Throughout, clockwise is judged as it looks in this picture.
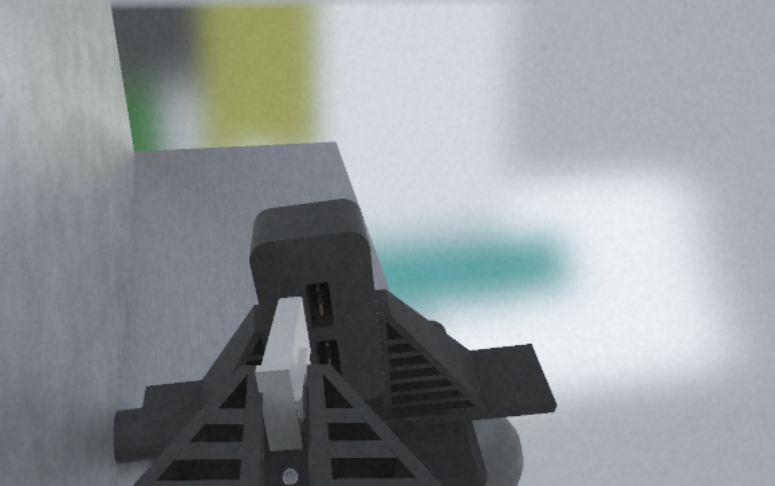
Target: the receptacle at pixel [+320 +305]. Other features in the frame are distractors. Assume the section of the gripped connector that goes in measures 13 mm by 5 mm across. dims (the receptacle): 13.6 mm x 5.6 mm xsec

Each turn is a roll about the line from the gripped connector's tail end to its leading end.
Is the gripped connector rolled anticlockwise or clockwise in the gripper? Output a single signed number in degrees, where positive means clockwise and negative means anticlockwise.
-8.6
